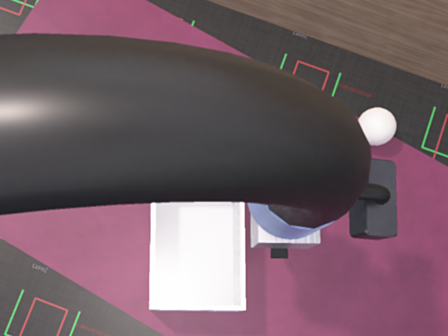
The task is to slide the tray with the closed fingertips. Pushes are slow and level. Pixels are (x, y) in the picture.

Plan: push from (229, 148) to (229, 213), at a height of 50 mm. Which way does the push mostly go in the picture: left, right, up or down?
down

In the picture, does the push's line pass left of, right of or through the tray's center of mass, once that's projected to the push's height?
Right of it

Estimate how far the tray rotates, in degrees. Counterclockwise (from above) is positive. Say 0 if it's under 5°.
-15
